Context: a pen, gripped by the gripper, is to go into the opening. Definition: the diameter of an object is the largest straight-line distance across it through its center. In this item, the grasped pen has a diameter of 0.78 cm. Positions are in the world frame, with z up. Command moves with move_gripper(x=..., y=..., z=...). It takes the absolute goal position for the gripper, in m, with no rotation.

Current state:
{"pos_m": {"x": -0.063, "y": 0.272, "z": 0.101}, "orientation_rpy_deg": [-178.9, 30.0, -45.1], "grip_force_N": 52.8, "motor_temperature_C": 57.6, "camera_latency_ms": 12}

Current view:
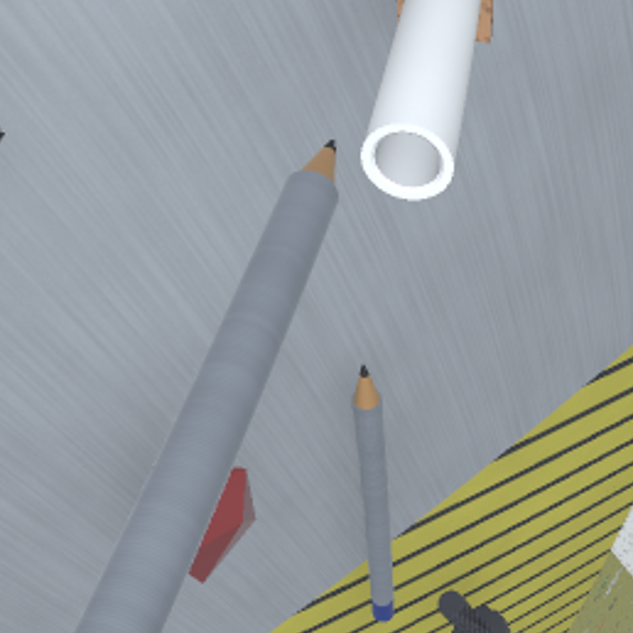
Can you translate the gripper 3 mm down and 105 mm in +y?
move_gripper(x=-0.063, y=0.377, z=0.098)
